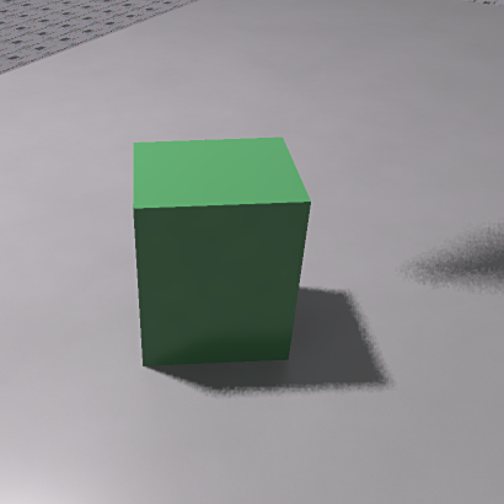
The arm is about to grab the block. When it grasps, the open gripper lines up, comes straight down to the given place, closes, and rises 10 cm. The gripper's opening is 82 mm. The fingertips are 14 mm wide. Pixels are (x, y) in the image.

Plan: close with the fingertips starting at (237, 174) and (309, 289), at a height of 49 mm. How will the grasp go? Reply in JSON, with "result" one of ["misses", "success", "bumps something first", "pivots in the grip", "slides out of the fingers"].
{"result": "success"}
